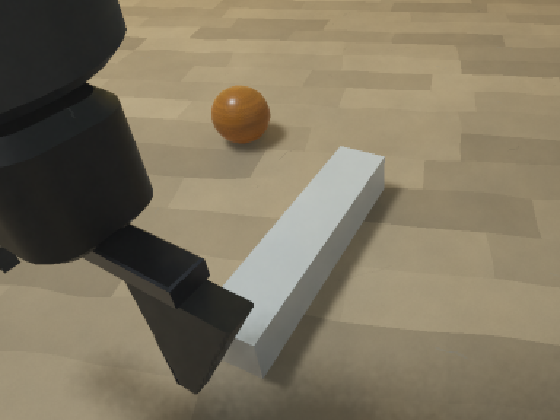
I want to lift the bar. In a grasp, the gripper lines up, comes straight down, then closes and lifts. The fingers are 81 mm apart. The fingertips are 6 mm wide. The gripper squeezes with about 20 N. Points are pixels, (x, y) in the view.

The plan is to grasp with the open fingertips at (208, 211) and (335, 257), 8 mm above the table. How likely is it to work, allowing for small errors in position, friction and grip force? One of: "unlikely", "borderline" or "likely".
borderline
